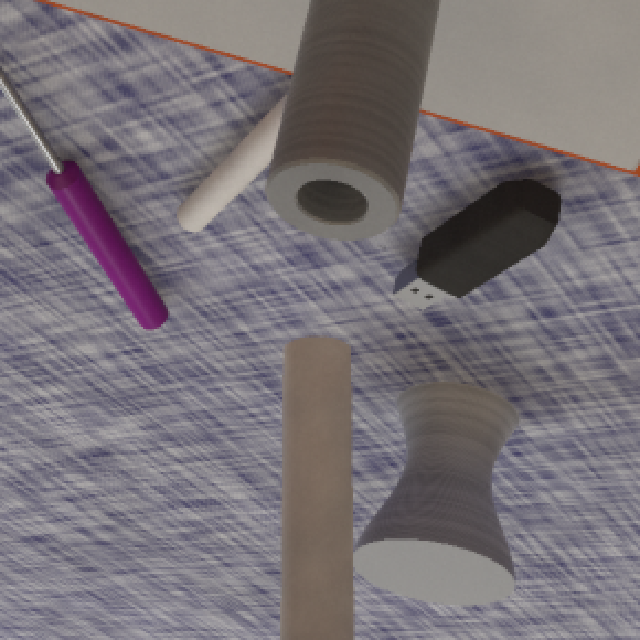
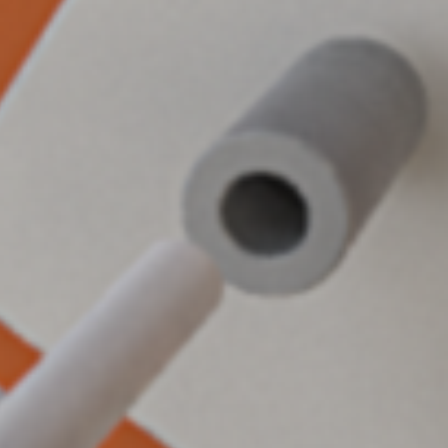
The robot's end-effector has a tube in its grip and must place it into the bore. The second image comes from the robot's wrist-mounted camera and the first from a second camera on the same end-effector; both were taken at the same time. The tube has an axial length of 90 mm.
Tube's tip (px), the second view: [181, 279]

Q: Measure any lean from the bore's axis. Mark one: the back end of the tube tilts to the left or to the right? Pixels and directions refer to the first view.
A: right
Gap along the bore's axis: 17 mm
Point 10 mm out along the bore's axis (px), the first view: [315, 280]
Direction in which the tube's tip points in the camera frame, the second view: [0.54, -0.31, 0.78]
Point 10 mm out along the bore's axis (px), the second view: [236, 249]
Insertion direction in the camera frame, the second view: [0.44, -0.18, 0.88]
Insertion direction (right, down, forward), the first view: [0.21, -0.86, 0.47]
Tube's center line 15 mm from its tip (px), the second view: [104, 364]
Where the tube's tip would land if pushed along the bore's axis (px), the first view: [345, 217]
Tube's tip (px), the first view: [317, 350]

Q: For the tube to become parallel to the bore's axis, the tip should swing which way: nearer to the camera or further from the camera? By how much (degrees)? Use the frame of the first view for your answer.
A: 3° further

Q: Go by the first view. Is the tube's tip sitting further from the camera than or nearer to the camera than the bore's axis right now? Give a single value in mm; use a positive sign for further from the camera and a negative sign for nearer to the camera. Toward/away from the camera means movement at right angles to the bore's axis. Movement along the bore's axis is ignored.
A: 2

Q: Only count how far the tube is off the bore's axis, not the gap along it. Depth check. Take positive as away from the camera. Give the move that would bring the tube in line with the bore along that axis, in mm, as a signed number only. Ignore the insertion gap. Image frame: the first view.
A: -2
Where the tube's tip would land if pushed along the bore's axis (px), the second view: [233, 220]
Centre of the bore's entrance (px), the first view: [331, 203]
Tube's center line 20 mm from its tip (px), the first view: [317, 533]

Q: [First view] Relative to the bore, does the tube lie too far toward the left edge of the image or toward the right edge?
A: It lies too far toward the right edge.
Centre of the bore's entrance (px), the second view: [264, 215]
